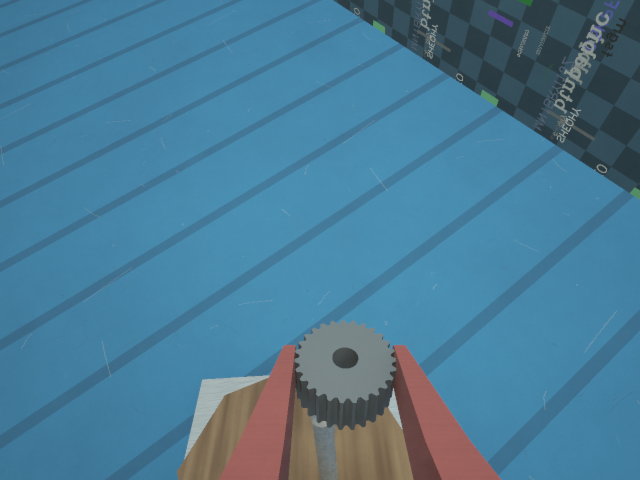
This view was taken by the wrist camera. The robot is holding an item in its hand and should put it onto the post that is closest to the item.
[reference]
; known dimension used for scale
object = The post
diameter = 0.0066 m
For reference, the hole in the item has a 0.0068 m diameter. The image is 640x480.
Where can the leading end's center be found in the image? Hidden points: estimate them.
(343, 385)
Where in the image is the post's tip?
(321, 415)
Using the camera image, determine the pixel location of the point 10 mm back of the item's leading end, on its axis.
(345, 362)
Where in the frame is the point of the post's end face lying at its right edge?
(328, 414)
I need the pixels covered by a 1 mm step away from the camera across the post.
2.9
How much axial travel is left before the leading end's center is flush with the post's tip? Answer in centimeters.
1.87 cm
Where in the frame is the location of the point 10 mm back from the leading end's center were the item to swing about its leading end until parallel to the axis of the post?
(342, 361)
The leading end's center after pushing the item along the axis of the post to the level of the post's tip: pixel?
(346, 423)
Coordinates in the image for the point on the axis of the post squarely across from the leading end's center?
(317, 377)
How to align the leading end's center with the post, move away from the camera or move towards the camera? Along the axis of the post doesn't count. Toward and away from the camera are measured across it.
away
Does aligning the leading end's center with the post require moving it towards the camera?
no
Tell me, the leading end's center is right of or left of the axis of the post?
right
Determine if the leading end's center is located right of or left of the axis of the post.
right
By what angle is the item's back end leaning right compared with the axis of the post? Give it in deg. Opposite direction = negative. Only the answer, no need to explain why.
4
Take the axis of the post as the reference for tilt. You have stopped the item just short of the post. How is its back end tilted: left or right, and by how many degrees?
Right, 4°
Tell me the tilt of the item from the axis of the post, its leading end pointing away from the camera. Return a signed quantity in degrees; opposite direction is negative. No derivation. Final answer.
1
